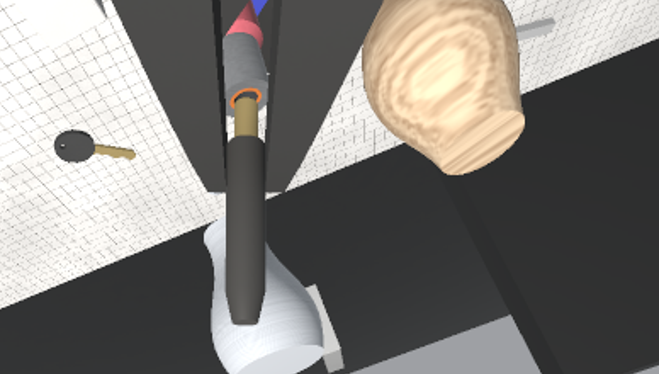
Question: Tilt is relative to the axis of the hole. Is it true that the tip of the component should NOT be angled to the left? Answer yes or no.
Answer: no

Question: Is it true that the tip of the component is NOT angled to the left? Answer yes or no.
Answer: yes

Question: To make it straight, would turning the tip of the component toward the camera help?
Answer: Yes
